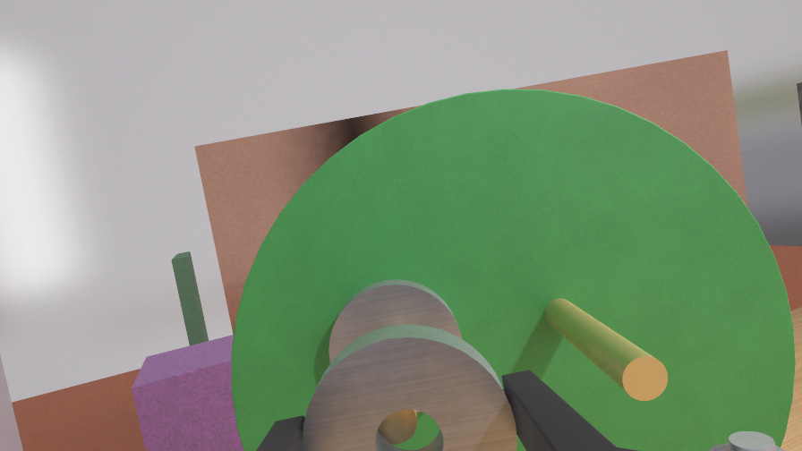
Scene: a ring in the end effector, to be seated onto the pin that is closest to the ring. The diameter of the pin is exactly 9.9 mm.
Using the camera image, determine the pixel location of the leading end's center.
(409, 420)

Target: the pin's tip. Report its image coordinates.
(394, 422)

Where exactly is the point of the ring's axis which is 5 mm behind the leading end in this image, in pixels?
(409, 431)

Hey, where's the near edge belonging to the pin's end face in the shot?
(394, 400)

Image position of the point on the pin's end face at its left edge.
(371, 422)

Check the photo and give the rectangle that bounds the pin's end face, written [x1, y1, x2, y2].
[371, 400, 417, 444]

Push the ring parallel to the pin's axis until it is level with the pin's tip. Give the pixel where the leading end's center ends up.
(409, 417)

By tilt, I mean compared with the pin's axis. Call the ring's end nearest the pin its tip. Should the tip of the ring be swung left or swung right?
It should be swung left.

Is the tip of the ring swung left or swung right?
It's swung right.

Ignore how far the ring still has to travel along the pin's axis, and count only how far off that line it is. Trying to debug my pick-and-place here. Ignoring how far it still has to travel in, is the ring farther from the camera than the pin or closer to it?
Closer

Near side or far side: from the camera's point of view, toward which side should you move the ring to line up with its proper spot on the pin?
Far side

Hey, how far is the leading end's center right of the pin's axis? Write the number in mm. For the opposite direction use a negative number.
3

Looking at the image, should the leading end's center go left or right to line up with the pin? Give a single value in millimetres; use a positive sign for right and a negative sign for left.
-3

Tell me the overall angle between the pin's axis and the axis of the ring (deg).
2
